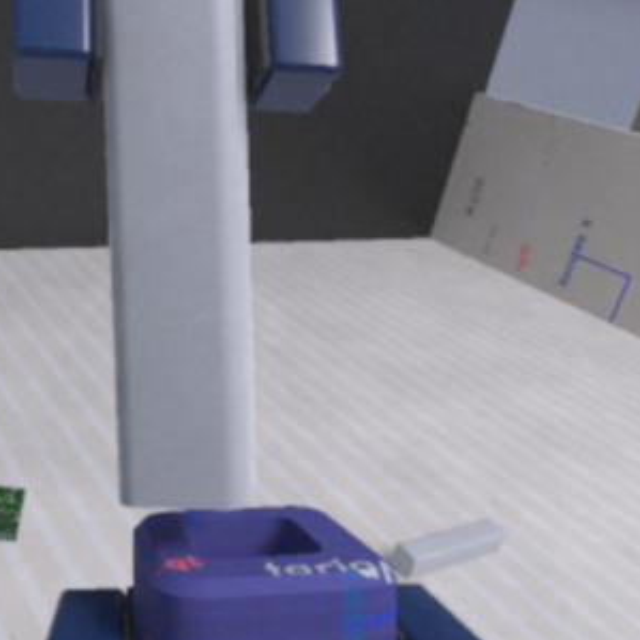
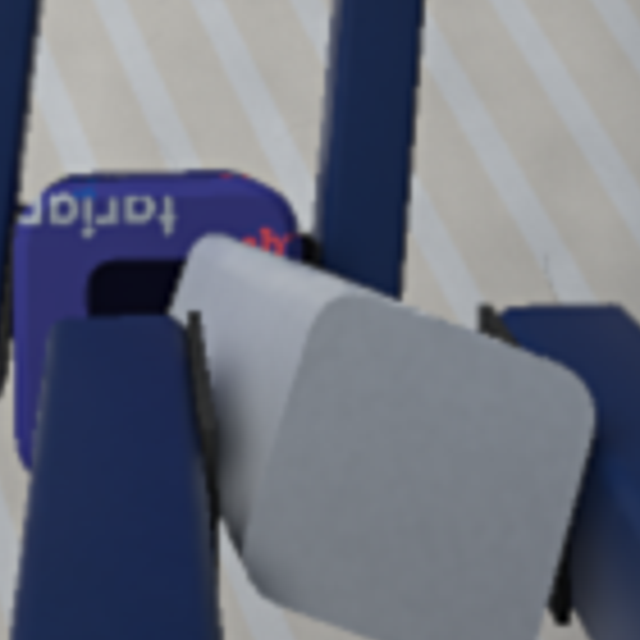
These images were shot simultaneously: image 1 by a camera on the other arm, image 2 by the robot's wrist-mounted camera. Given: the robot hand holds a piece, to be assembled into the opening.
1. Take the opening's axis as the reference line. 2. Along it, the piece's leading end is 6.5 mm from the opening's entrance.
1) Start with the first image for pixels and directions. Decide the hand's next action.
Tilt the piece's rear end 2 degrees to the right, pivoting on its tip. Turn it 21 degrees anticlockwise, as seen from its rear end. Shift the piece 7.2 mm to the right and 2.9 mm further from the camera. Then guide it straight in.

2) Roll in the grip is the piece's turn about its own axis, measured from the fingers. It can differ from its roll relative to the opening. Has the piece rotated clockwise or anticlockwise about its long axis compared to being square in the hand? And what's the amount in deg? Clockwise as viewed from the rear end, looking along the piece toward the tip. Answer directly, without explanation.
Clockwise, 21 degrees
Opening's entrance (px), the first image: (248, 535)
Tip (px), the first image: (190, 489)
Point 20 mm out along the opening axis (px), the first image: (249, 378)
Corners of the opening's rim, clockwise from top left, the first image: (177, 520), (288, 515), (329, 553), (200, 560)
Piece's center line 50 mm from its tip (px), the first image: (177, 79)
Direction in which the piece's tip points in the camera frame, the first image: [0.03, 1.00, 0.05]
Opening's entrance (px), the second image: (165, 340)
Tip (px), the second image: (248, 333)
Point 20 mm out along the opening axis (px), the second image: (171, 371)
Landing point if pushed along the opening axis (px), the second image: (243, 325)
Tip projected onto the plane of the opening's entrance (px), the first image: (190, 541)

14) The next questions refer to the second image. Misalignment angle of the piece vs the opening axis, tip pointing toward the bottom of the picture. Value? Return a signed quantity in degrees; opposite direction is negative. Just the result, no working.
2

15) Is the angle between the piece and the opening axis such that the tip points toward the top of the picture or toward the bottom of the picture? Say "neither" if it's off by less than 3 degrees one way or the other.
neither

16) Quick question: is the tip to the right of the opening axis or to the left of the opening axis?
Right

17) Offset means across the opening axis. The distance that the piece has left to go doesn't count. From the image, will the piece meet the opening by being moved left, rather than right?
Yes
